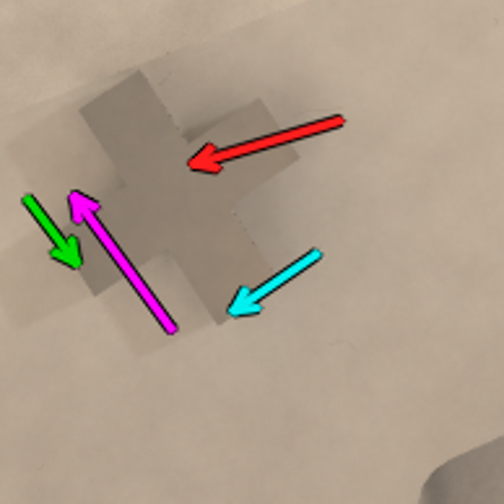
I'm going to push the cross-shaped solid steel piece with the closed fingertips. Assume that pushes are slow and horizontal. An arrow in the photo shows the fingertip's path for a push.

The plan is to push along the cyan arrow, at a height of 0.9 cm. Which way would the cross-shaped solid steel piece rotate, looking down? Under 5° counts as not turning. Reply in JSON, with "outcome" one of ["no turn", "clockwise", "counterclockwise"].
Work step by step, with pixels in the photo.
The push goes from (316, 254) to (233, 311).
In the photo, it goes mostly left.
The center of mass is at (179, 195).
The push's line passes below the center of mass.
Pushing left, below the center of mass, turns it clockwise.
Answer: {"outcome": "clockwise"}
